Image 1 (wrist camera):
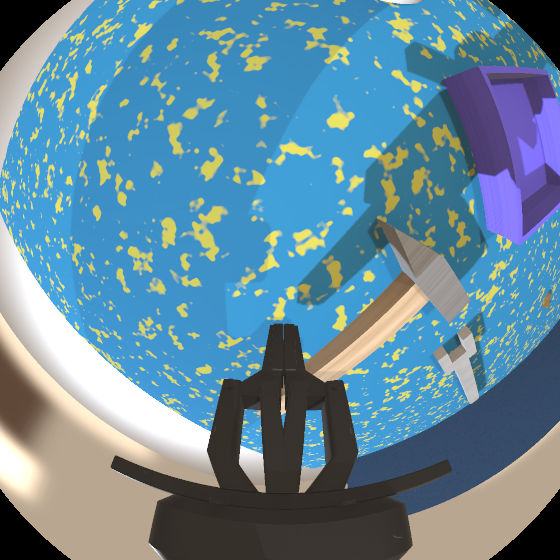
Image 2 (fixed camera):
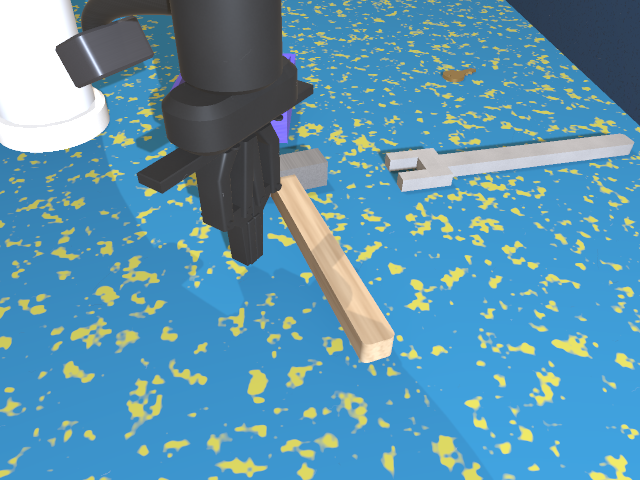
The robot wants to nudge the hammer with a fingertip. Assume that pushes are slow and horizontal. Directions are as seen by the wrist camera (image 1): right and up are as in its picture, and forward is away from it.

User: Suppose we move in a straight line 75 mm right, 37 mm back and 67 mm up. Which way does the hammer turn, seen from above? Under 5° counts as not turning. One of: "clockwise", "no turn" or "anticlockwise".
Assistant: clockwise

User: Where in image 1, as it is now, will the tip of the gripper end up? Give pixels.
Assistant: [438, 202]

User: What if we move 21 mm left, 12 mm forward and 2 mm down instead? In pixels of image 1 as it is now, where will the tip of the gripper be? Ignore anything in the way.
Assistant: [249, 331]
